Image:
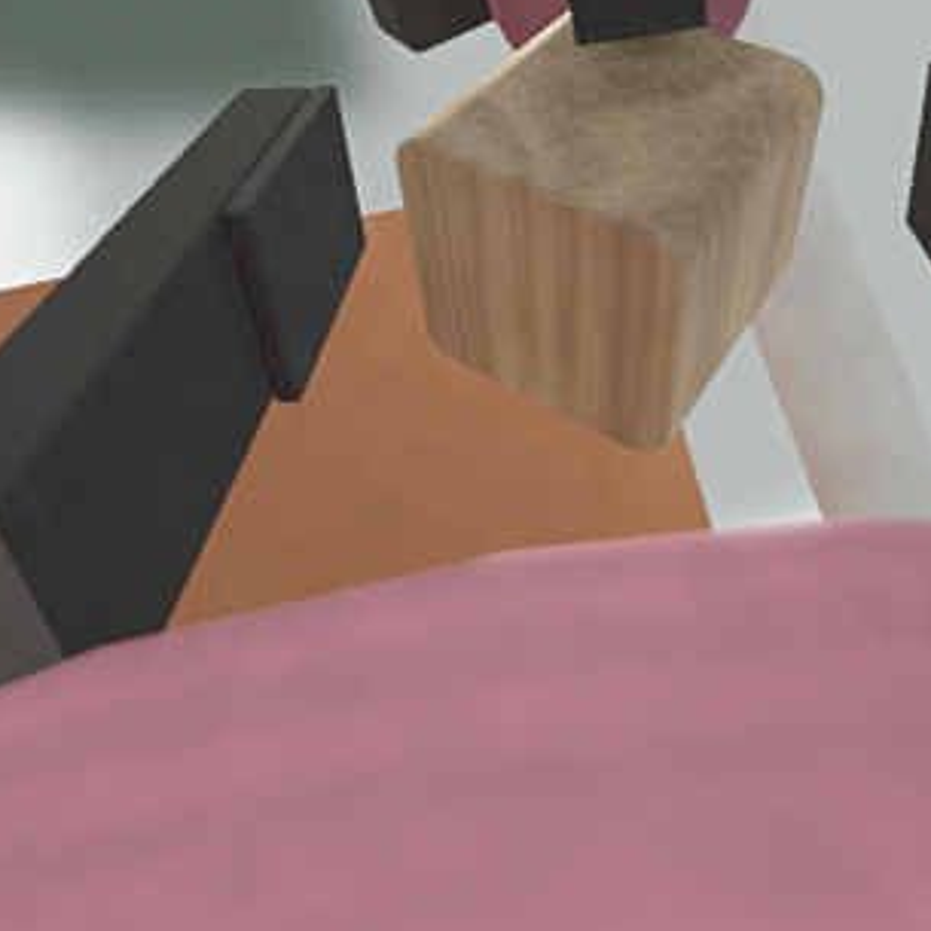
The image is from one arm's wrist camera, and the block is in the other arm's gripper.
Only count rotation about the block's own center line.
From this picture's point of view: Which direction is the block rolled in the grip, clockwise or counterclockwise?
Clockwise
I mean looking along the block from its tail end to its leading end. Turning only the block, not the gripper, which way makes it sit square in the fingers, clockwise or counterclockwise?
Clockwise
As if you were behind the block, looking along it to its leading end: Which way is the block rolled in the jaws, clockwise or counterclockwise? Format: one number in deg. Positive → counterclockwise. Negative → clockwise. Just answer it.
10
